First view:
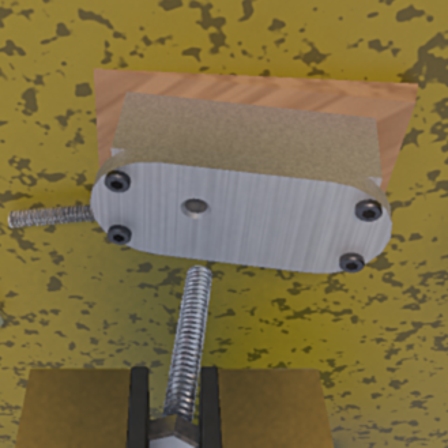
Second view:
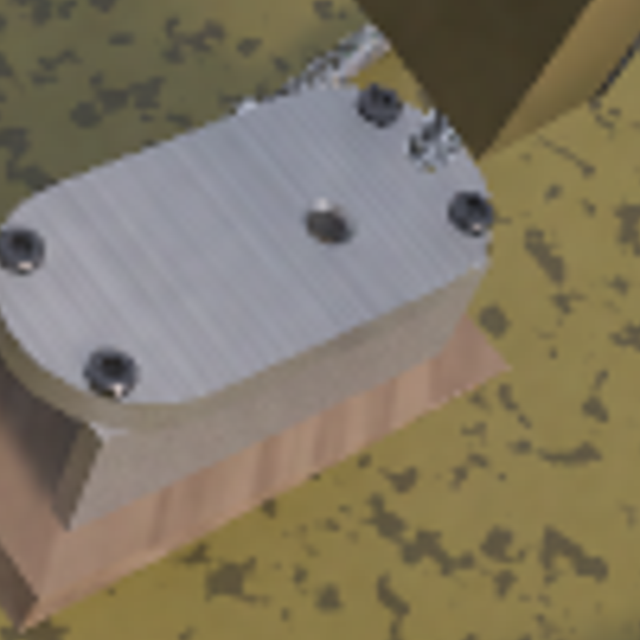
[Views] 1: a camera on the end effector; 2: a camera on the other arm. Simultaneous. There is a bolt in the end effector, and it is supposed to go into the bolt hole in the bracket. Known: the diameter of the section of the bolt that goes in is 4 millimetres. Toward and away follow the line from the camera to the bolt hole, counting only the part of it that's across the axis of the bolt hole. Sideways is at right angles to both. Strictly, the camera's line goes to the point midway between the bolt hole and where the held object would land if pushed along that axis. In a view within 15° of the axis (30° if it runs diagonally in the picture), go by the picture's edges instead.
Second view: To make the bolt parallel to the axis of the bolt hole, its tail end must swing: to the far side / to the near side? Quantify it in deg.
5 degrees to the far side

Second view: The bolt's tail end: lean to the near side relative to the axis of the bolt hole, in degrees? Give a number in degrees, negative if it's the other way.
+5

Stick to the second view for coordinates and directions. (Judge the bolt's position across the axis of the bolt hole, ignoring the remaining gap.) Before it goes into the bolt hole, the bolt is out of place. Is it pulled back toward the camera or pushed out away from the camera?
Pulled back

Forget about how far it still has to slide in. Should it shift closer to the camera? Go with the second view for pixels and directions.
No

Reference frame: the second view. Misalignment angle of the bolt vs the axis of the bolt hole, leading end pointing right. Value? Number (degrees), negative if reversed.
-11

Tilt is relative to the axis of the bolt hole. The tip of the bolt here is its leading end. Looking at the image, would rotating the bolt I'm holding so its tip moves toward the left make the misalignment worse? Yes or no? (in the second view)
Yes

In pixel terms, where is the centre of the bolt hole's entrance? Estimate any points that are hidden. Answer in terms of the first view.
[195, 208]

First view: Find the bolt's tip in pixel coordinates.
[199, 274]

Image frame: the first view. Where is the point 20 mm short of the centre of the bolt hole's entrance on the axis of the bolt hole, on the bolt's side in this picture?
[183, 301]

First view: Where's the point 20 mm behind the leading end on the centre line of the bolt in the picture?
[183, 376]

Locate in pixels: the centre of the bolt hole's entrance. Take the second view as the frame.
[328, 222]

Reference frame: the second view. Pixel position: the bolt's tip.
[424, 153]

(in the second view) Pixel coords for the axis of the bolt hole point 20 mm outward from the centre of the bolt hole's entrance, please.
[390, 83]

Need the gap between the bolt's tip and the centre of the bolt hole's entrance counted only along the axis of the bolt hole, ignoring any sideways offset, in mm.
19.8

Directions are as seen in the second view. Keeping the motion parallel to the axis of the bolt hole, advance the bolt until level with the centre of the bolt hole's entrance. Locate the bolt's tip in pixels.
[358, 289]

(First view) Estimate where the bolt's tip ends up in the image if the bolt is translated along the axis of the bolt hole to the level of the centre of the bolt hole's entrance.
[211, 181]

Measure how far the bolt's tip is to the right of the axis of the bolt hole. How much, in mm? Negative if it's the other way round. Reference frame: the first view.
+2.1

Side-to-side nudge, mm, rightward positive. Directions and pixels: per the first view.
-2.1 mm
